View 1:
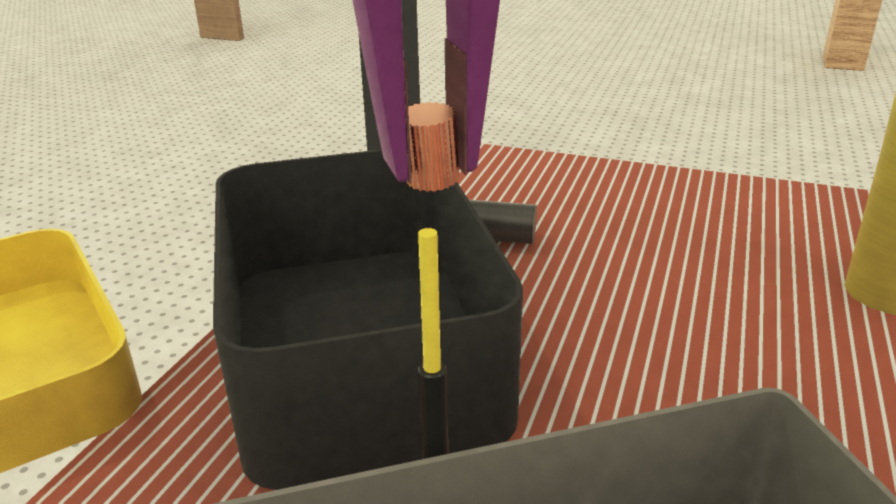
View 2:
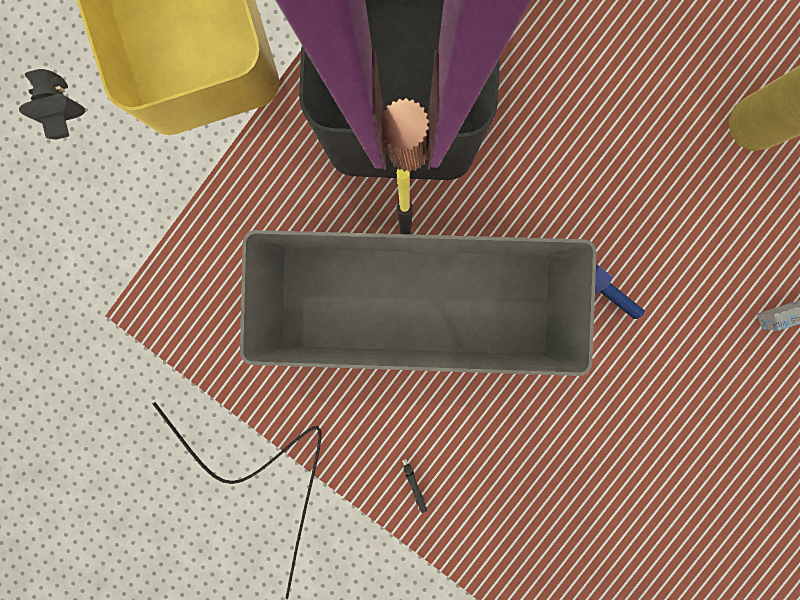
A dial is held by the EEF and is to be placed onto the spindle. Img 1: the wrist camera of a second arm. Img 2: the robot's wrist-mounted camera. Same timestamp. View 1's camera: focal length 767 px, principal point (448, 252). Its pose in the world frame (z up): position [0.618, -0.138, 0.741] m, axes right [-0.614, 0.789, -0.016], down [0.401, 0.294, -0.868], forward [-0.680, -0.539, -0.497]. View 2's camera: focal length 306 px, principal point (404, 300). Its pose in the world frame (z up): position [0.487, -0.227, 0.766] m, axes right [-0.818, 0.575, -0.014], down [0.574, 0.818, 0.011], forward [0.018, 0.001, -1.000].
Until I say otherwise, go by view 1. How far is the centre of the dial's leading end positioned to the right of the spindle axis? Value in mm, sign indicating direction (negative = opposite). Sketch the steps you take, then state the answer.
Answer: Leading end at (433, 177), spindle at (427, 232)
Gap along the axis ≈ 17.9 mm
Pushed straight on, it lands at (434, 229)
Its miss has a component of 6.9 px to the right
Scale that way ≈ 3.18 px/mm
Offset = 6.9 / 3.18 = 2.2 mm
Answer: +2.2
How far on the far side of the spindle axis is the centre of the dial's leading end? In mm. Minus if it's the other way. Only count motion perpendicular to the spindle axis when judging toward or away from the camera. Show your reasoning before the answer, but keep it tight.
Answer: View 1: leading end at (433, 177), spindle at (427, 232)
View 2: leading end at (408, 150), spindle at (403, 172)
Let g be the gap along the axis, d the offset away from view 1's camera, and s the offset to the right in view 1
s ≈ 2.2 mm
In view 1 it looks 16.7 mm out along the axis: 0.88 g + 0.47 d = 16.7
In view 2 it looks 7.8 mm out along the axis: 0.38 g + 0.88 d - 0.28 s = 7.8
Solving: g = 18.0 mm, d = 1.8 mm
Answer: +1.8
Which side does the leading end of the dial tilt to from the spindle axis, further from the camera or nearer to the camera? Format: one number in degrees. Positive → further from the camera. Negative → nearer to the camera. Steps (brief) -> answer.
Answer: Leading end at (433, 177)
20 mm back along its center line: (427, 117)
If it were straight, that would be at (431, 114)
The difference has a component of 2.2 px nearer to the camera
At about 1.18 px/mm, that's 2.2 / 1.18 = 1.9 mm
Its back end leans asin(1.9 / 20) = 5° that way, so its leading end points further from the camera
Answer: +5
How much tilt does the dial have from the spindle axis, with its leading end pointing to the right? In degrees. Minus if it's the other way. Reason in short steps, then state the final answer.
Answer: Leading end at (433, 177)
20 mm back along its center line: (427, 117)
If it were straight, that would be at (431, 114)
The difference has a component of 4.2 px to the left
At about 3.45 px/mm, that's 4.2 / 3.45 = 1.2 mm
Its back end leans asin(1.2 / 20) = 3° that way, so its leading end points to the right
Answer: +3
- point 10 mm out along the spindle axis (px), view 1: (426, 204)
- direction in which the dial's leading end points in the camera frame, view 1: [0.07, 0.82, 0.57]
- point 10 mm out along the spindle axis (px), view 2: (402, 162)
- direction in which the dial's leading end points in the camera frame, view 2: [0.10, -0.08, 0.99]
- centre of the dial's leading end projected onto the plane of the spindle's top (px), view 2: (408, 169)
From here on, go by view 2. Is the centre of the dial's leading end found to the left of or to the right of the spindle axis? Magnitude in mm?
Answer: right, 2.6 mm
